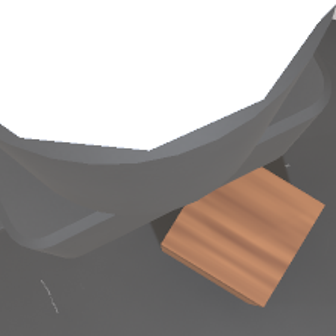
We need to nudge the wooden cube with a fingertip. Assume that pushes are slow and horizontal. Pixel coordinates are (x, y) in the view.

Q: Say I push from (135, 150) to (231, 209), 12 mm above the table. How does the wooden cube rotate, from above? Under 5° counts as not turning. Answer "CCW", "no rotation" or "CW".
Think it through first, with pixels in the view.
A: In the view, it goes mostly right.
The center of mass is at (236, 229). Projected to the push's height, it's at (233, 232).
The push's line passes above the center of mass.
Pushing right, above the center of mass, turns it clockwise.
Answer: CW
